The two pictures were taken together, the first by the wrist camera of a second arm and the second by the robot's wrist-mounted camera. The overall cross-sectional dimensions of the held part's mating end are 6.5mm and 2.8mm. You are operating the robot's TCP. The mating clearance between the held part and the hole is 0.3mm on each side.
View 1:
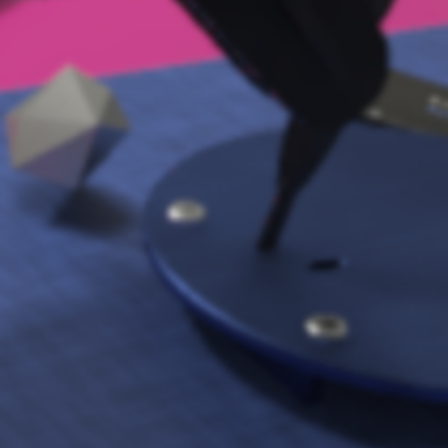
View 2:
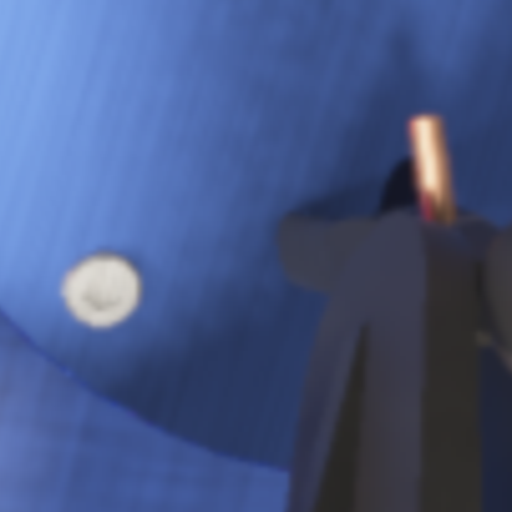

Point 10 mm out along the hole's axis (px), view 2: (433, 223)
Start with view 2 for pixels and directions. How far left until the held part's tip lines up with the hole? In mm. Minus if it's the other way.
-10
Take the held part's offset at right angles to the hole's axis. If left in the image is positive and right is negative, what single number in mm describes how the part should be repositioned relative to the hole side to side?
-10 mm
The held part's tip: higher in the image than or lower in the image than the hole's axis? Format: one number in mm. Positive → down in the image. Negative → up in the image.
4
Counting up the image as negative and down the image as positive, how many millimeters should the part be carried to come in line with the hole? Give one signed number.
-4 mm
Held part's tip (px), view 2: (292, 248)
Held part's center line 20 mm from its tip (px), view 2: (388, 269)
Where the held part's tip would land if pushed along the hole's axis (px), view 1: (265, 249)
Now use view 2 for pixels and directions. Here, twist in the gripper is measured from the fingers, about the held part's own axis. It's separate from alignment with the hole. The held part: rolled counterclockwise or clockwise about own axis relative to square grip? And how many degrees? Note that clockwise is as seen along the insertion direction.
28 deg counterclockwise
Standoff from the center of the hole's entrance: 1 mm
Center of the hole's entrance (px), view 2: (401, 195)
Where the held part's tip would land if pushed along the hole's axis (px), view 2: (290, 246)
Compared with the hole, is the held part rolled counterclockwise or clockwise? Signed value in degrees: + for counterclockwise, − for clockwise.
23
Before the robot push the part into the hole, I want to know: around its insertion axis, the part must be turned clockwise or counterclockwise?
Clockwise
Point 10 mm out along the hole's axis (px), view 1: (332, 211)
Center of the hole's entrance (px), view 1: (325, 264)
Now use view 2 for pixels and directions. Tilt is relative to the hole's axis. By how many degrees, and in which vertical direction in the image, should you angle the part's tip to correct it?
9° up
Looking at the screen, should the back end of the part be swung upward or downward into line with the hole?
downward
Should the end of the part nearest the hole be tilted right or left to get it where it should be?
right
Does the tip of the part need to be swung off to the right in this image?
Yes.
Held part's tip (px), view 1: (265, 246)
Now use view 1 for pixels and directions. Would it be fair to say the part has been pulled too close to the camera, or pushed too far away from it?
pushed
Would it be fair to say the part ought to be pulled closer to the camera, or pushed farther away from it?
pulled
